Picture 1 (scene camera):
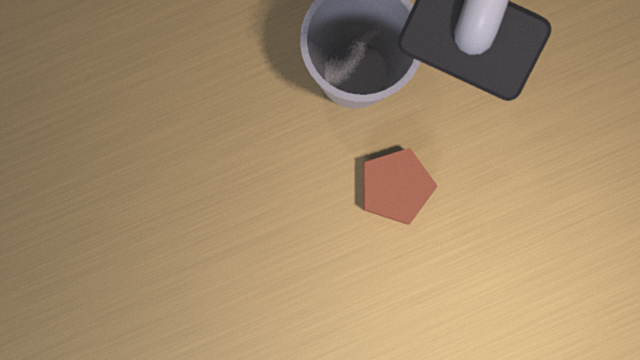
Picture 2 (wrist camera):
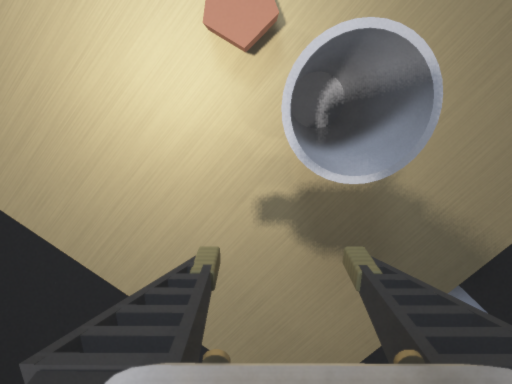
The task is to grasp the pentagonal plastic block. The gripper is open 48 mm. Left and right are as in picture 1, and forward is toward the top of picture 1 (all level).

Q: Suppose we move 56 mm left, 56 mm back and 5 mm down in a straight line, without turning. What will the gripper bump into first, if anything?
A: Nothing
